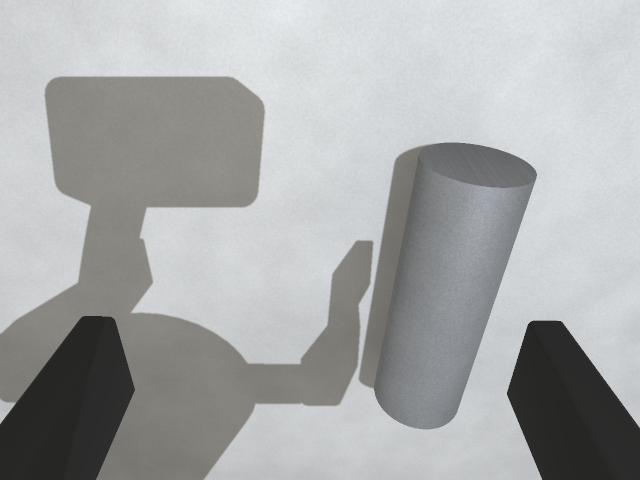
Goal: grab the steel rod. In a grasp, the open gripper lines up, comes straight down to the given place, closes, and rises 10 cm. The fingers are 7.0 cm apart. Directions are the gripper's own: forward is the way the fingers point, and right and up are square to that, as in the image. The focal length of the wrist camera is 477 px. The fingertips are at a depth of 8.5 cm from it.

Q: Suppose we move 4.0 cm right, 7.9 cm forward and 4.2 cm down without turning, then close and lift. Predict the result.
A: It's held firmly, and lifts cleanly.

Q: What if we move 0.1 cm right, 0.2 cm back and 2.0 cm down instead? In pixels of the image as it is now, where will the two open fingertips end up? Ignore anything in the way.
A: (148, 437) and (502, 441)

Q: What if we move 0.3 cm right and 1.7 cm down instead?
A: (156, 419) and (510, 423)

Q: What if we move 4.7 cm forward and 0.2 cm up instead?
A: (187, 220) and (456, 223)

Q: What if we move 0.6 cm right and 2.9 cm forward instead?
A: (195, 265) and (499, 268)

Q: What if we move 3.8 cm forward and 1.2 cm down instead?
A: (187, 282) and (455, 284)

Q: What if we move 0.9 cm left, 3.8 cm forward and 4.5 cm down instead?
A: (173, 373) and (410, 376)
